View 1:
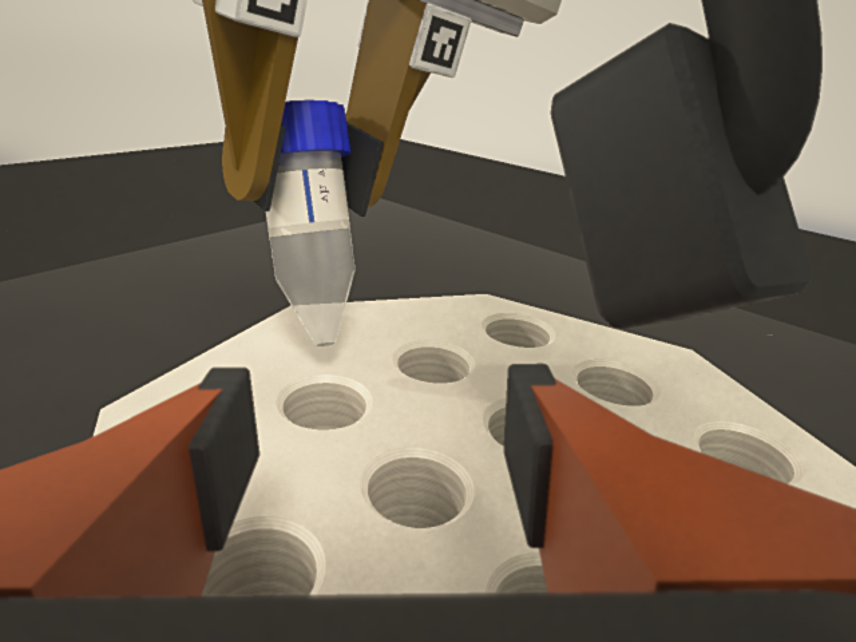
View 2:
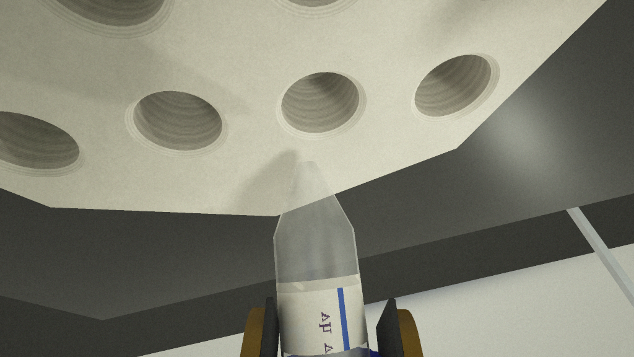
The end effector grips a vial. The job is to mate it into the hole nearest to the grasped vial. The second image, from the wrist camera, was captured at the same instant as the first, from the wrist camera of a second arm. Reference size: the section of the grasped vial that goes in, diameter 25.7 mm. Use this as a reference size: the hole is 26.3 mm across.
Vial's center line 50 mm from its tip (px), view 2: (322, 324)
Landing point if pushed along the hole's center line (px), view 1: (325, 376)
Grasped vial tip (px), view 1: (325, 344)
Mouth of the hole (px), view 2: (321, 109)

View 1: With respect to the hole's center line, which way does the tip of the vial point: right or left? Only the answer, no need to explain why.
Right

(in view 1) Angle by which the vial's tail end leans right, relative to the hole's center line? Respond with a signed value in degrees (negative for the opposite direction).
-8
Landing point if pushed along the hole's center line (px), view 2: (301, 136)
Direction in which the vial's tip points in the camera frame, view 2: [-0.11, -0.96, 0.25]

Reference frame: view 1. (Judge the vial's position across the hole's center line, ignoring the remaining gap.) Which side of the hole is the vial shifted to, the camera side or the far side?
The far side, 13.9 mm.

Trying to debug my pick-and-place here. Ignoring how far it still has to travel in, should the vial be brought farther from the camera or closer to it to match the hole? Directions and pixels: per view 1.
Closer
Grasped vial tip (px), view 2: (306, 164)
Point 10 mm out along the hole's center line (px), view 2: (327, 131)
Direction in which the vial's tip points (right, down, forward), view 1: [0.12, 0.98, 0.13]
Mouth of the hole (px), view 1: (325, 400)

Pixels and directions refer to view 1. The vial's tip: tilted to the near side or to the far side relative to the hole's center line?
Near side

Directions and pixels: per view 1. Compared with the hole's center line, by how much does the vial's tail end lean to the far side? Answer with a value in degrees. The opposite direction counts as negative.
+20
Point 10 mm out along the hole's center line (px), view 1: (325, 373)
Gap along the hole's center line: 1.25 cm

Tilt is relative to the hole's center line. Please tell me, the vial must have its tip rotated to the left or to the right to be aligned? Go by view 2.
To the left.

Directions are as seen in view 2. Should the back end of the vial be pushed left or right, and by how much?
Right, 5°
